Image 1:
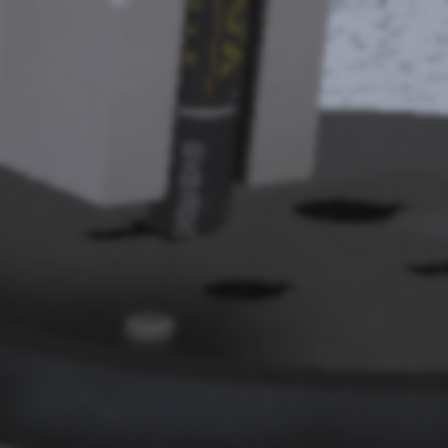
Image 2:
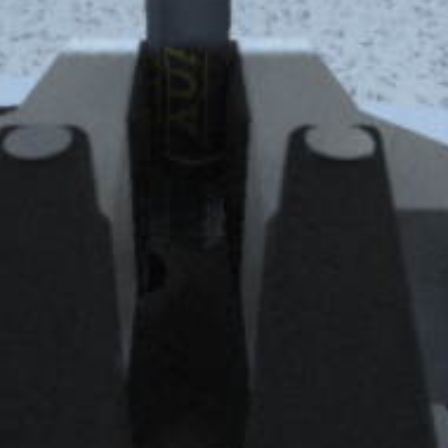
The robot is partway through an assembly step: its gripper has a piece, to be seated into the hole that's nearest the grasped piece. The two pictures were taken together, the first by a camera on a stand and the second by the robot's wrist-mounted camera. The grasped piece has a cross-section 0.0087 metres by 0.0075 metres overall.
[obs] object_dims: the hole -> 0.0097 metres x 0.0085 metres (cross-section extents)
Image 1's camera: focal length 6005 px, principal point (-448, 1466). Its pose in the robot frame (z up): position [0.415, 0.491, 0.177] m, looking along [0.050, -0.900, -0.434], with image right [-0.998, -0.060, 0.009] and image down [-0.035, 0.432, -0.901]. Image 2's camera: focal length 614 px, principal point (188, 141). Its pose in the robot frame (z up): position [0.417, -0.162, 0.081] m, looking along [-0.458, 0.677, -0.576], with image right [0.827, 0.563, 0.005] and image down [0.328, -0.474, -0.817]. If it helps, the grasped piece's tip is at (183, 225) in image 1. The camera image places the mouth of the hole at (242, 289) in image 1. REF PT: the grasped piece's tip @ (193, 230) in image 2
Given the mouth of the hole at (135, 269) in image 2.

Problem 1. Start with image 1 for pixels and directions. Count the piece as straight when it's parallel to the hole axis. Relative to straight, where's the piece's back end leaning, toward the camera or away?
It's leaning toward the camera.

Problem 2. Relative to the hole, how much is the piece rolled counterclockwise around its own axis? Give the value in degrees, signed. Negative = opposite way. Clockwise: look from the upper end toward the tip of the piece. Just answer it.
8

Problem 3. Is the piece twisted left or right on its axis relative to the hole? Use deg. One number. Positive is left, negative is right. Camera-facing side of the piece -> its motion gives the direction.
-8

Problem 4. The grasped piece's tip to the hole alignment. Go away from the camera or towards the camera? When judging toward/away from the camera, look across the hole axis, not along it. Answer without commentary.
Away
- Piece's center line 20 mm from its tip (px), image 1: (204, 30)
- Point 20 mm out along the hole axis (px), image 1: (254, 94)
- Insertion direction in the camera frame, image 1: [-0.01, 0.90, 0.43]
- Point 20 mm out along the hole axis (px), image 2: (127, 147)
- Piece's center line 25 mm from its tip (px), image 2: (194, 44)
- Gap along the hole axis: 7 mm
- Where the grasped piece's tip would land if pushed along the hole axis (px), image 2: (192, 271)
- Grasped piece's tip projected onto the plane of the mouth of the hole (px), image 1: (179, 297)
